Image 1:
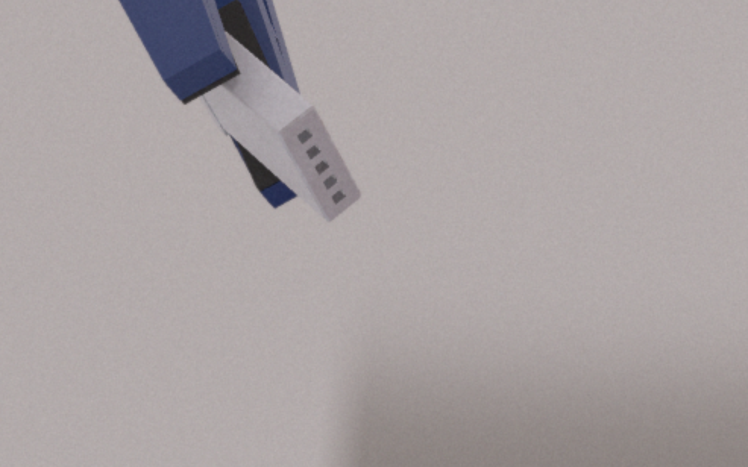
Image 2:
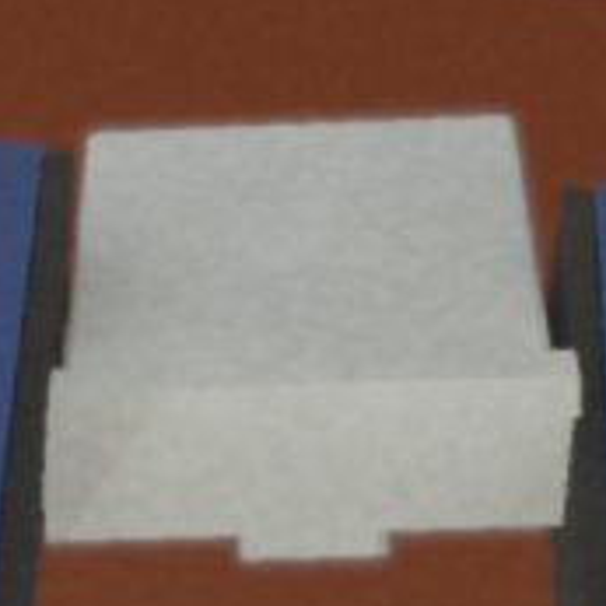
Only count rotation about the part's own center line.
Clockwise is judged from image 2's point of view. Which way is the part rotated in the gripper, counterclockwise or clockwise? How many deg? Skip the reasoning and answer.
Counterclockwise, 7 deg
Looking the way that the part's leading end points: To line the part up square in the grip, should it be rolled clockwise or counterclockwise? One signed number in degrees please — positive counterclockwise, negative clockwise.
-7
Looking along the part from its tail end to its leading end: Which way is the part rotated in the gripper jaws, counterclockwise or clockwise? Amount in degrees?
Counterclockwise, 7 deg
